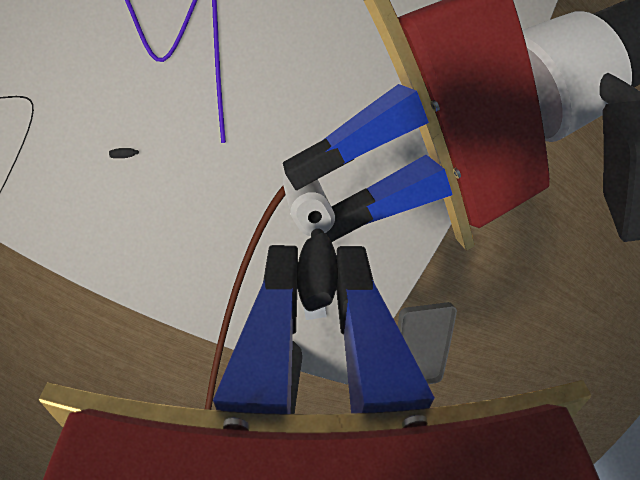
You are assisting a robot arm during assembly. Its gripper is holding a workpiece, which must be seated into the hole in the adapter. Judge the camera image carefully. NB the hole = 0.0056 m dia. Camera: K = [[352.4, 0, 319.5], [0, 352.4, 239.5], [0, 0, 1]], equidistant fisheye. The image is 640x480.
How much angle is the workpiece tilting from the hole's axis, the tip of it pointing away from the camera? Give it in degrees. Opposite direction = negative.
5
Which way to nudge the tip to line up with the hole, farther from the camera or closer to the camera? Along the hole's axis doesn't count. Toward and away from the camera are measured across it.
Closer
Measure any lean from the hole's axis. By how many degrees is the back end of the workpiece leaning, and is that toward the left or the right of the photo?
10°, toward the left.
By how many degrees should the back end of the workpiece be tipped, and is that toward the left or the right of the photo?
10°, toward the right.
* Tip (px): x=317, y=233
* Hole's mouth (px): x=314, y=217
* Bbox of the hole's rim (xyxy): [308, 211, 321, 223]
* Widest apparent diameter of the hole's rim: 14 px
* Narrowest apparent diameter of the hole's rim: 12 px
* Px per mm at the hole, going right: 2.5
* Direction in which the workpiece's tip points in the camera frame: [0.00, -0.50, 0.86]
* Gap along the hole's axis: 10.1 mm
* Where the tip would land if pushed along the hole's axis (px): x=313, y=221
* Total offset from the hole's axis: 1.9 mm
